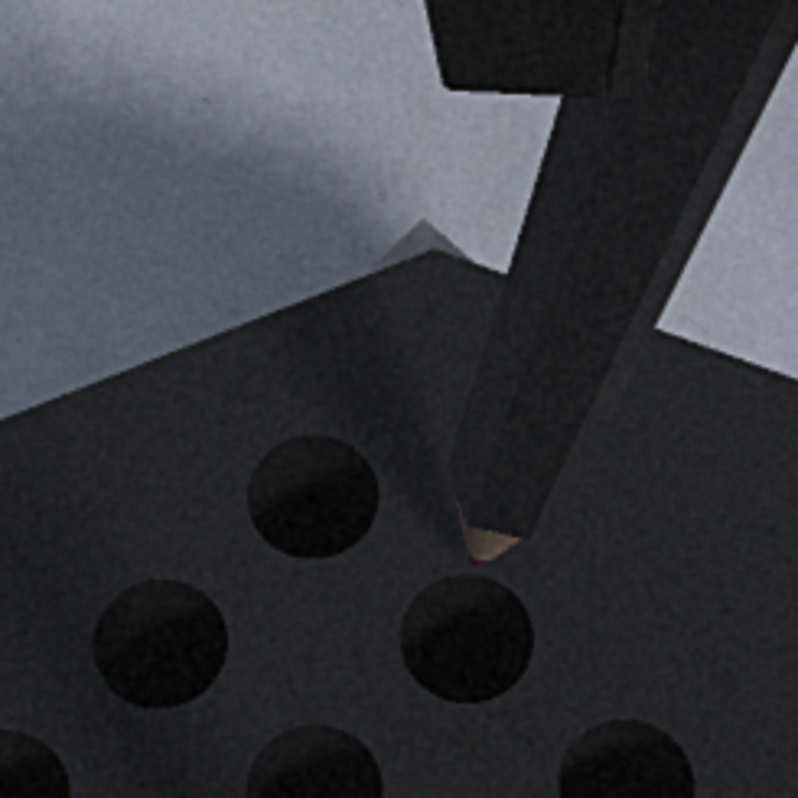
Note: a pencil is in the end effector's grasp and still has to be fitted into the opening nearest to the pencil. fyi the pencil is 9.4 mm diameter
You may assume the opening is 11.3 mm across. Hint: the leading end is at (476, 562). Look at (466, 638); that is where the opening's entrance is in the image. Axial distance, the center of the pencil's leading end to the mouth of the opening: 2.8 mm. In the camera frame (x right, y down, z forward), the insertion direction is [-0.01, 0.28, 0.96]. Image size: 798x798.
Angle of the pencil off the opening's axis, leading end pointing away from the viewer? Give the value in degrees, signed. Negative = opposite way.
0.8
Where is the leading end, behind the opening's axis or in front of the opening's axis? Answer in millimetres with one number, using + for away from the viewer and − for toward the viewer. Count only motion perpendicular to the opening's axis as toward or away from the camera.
6
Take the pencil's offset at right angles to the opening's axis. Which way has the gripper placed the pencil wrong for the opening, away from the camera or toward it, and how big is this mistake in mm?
Away from the camera, 6 mm.
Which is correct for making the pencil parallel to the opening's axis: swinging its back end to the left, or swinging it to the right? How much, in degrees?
Left, 4.7 degrees
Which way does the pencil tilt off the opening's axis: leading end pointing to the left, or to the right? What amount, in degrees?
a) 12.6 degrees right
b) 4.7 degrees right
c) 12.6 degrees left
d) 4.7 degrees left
d
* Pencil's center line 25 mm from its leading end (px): (515, 465)
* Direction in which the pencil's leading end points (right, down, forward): [-0.09, 0.26, 0.96]
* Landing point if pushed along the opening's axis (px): (474, 572)
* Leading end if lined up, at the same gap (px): (467, 629)
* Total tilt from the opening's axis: 4.7 degrees
